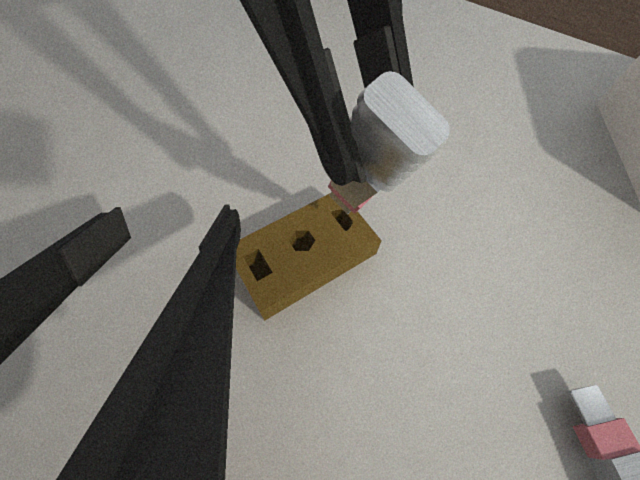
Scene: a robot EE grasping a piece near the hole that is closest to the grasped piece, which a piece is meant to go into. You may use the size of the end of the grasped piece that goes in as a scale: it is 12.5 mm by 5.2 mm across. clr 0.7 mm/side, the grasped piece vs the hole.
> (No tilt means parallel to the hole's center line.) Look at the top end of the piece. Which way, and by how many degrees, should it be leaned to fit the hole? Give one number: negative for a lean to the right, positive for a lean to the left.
+9°
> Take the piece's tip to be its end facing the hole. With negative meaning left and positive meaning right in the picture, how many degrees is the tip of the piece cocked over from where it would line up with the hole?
-9°
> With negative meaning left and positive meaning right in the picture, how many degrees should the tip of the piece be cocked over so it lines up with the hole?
9°
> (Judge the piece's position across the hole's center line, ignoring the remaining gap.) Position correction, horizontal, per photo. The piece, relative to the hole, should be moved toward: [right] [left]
Right
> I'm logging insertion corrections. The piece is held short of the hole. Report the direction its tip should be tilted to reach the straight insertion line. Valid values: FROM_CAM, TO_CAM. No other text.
TO_CAM
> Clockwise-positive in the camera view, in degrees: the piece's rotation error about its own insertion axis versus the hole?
-13°
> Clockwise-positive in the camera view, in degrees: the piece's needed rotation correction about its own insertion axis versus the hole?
13°
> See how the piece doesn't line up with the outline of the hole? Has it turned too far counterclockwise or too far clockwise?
counterclockwise
